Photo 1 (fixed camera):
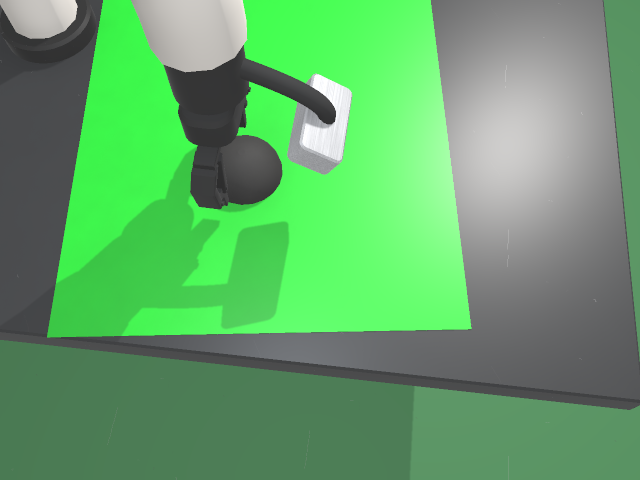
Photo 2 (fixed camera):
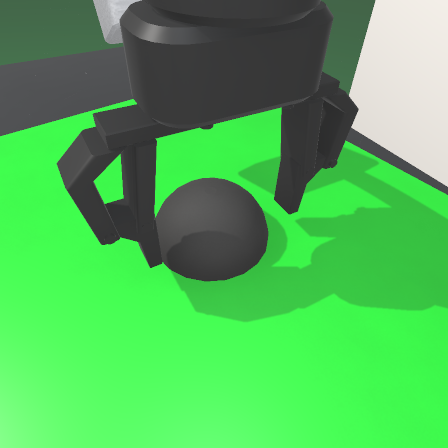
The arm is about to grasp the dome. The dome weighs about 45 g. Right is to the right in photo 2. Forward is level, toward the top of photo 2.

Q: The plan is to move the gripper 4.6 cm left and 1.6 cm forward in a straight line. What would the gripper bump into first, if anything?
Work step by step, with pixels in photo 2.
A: Path of the gripper's tip: (223, 228) to (141, 206)
Height above the table: 1.7 cm to 1.7 cm
After 1.5 cm, a finger hits the dome at (252, 196).
Answer: The dome
